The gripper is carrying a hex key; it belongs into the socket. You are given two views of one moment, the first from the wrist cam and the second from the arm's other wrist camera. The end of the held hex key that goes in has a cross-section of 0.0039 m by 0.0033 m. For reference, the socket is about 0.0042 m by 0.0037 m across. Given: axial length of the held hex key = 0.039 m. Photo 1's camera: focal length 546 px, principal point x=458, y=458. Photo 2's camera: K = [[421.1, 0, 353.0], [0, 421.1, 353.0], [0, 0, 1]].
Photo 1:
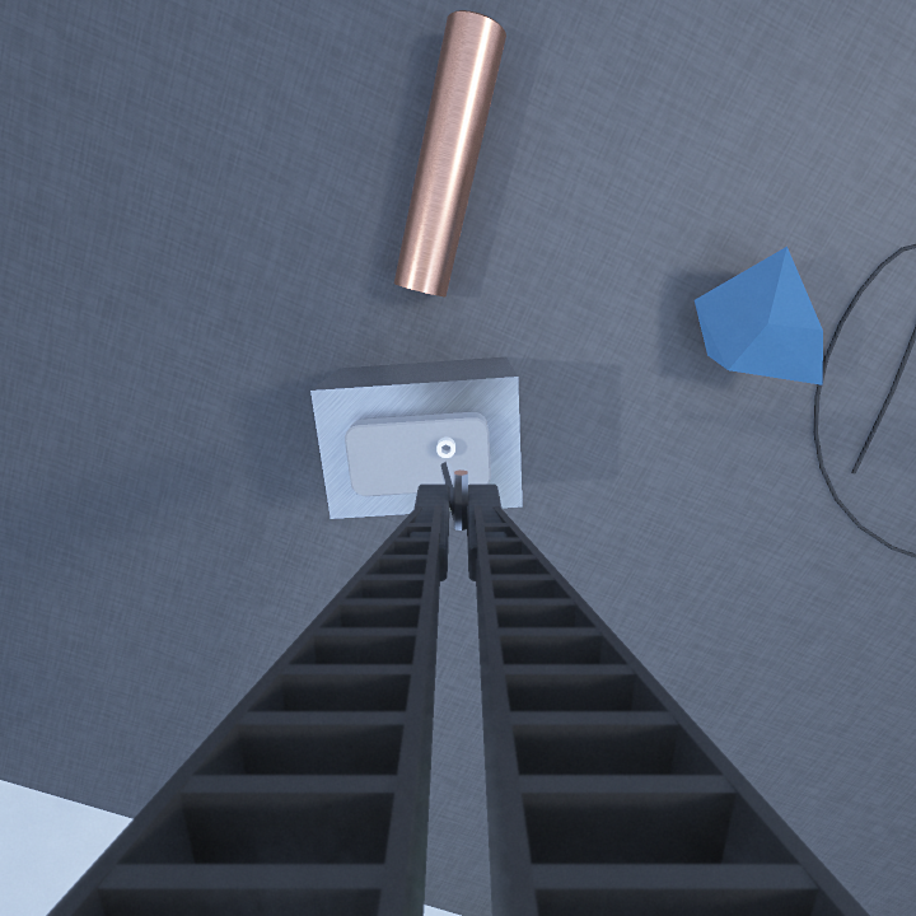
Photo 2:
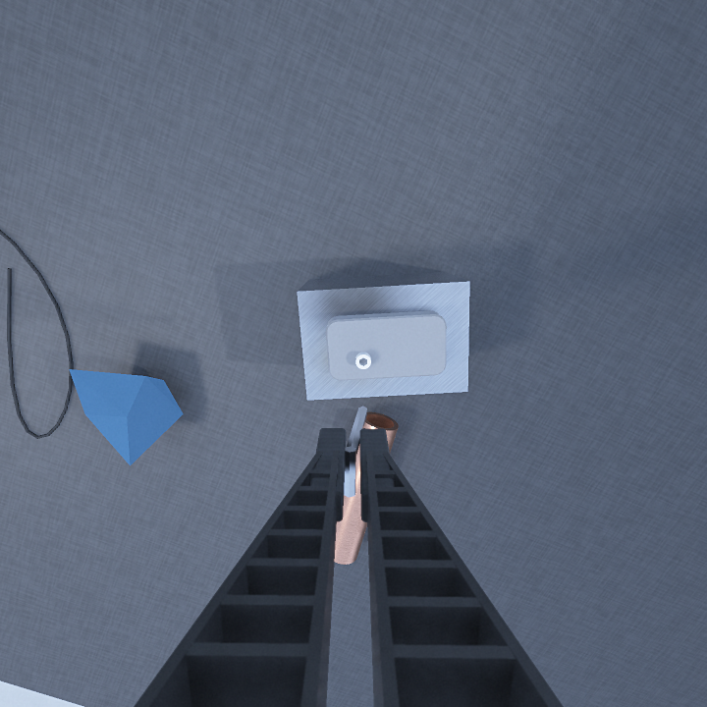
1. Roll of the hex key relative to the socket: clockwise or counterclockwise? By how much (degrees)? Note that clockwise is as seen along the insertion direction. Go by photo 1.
Unclear from this view: probably between 11° clockwise and 19° counterclockwise. I'd look again from closer, or from another side.
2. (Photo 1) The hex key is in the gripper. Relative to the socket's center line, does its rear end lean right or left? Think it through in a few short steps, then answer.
Tip at x=445, y=466
30 mm back along its center line: x=457, y=508
If it were straight, that would be at x=443, y=505
The difference has a component of 14.4 px right
At about 3.84 px/mm, that's 14.4 / 3.84 = 3.8 mm
Its rear end leans asin(3.8 / 30) = 7° that way, so its tip points left
Answer: Right
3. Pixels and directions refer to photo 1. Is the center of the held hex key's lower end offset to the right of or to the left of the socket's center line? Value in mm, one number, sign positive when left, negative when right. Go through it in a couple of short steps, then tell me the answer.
Tip at x=445, y=466, socket at x=446, y=449
Gap along the axis ≈ 40.3 mm
Pushed straight in, it lands at x=448, y=431
Its miss has a component of 0.8 px right
Scale that way ≈ 2.6 px/mm
Offset = 0.8 / 2.6 = 0.3 mm
Answer: -0.3
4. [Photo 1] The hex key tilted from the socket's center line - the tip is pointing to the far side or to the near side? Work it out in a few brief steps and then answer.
Tip at x=445, y=466
30 mm back along its center line: x=457, y=508
If it were straight, that would be at x=443, y=505
The difference has a component of 3.1 px to the far side
At about 3.54 px/mm, that's 3.1 / 3.54 = 0.9 mm
Its rear end leans asin(0.9 / 30) = 2° that way, so its tip points to the near side
Answer: Near side
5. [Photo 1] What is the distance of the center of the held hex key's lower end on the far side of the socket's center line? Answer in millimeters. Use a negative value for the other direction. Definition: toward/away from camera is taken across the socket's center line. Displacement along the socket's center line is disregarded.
-7.0
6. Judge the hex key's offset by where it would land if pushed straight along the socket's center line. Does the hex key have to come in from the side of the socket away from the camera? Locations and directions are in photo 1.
No
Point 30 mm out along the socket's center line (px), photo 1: x=444, y=476
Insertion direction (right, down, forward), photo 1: [0.00, -0.32, 0.95]
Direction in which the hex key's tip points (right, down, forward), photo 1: [-0.12, -0.35, 0.93]
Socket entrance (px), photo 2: x=363, y=362
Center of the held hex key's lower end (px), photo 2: x=363, y=410
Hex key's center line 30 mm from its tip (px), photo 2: x=353, y=445
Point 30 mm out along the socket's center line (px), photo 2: x=364, y=383
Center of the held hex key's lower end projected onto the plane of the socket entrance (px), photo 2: x=361, y=376
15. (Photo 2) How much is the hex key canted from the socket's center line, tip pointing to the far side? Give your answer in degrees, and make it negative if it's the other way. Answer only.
3
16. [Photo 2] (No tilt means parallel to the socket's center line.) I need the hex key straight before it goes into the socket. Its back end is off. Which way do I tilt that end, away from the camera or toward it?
Away from the camera.
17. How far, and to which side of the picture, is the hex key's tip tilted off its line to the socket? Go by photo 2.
7° to the right
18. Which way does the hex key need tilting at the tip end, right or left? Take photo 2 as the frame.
Left
